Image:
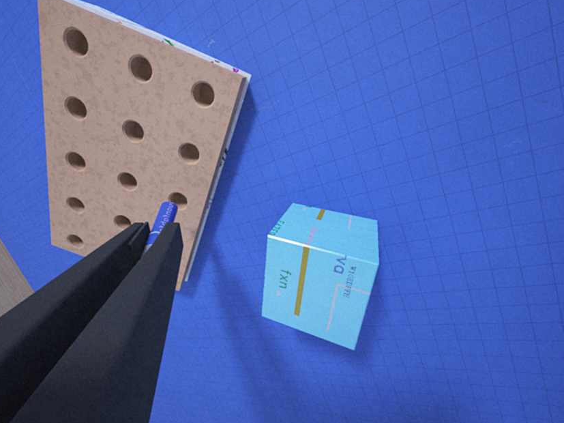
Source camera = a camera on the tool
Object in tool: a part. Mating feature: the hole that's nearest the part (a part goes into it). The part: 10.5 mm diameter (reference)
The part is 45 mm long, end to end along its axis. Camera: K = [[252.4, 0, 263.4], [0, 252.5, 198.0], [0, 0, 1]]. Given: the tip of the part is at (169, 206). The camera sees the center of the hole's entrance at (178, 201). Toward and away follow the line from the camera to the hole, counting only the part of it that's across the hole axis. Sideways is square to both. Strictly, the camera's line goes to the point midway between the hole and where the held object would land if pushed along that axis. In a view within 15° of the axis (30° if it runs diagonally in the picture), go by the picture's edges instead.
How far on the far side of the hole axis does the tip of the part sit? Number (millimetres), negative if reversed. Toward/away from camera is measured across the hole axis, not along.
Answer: -4.0

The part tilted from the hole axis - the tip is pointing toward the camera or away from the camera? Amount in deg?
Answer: 10.3 deg toward

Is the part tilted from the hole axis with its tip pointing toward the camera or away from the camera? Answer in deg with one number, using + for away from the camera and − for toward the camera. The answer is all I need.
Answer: -10.3

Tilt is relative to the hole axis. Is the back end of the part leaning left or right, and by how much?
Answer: Right, 18.4°

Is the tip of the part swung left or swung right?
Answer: It's swung left.
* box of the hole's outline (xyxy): [169, 193, 186, 209]
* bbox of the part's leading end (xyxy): [161, 201, 177, 211]
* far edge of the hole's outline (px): (173, 206)
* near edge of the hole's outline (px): (183, 195)
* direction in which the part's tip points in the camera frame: [0.01, -0.73, 0.68]
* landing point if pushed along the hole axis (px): (179, 196)
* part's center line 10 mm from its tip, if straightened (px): (162, 214)
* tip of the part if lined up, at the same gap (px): (168, 211)
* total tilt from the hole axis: 21.0 deg
